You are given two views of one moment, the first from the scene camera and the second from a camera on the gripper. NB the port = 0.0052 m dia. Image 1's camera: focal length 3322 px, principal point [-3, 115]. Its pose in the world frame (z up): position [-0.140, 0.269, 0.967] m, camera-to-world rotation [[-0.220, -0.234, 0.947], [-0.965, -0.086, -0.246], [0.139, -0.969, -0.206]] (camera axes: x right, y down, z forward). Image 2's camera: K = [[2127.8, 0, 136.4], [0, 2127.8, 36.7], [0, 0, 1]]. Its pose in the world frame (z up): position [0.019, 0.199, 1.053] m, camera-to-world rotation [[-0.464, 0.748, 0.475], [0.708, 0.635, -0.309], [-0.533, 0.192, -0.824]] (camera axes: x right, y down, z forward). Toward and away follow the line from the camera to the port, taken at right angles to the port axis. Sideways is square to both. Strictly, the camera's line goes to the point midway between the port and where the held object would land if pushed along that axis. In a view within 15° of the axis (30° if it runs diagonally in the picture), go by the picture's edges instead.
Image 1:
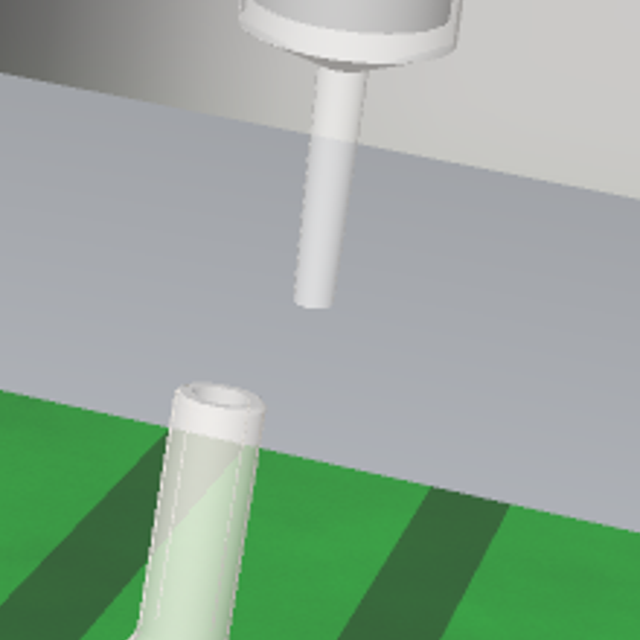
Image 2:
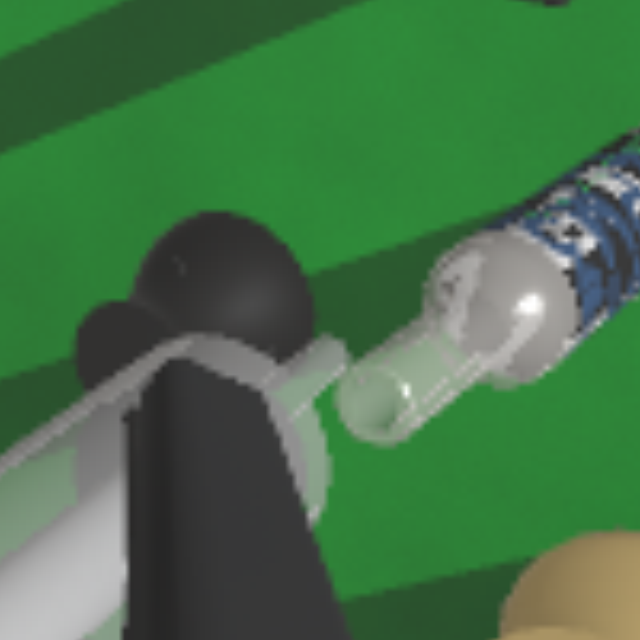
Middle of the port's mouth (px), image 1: [221, 395]
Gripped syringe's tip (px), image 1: [313, 301]
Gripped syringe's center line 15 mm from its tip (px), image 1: [334, 135]
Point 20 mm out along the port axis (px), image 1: [256, 177]
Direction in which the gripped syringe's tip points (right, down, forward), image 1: [-0.09, 0.95, 0.31]
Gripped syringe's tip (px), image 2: [330, 355]
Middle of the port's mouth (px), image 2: [372, 405]
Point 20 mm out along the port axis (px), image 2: [269, 484]
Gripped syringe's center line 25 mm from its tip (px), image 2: [214, 453]
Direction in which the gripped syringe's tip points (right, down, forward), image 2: [0.44, -0.17, 0.88]
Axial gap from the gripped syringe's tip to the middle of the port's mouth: 12 mm
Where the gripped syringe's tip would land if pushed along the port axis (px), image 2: [388, 315]
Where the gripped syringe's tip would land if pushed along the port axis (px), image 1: [292, 429]
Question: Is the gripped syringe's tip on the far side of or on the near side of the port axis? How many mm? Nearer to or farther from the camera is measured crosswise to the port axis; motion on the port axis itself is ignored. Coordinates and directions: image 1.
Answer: 7 mm to the near side
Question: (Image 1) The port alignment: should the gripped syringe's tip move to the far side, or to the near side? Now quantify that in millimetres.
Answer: 7 mm to the far side
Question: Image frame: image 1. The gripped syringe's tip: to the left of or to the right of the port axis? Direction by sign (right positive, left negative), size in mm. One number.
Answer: 7
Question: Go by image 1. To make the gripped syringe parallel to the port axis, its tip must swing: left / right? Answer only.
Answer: Left
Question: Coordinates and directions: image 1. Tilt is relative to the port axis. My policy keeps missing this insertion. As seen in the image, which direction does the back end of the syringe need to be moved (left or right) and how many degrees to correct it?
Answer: Right, 2 degrees
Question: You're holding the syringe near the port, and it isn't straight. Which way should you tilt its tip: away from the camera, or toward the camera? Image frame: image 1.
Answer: toward
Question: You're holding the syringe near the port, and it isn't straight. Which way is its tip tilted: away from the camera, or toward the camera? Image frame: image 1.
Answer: away
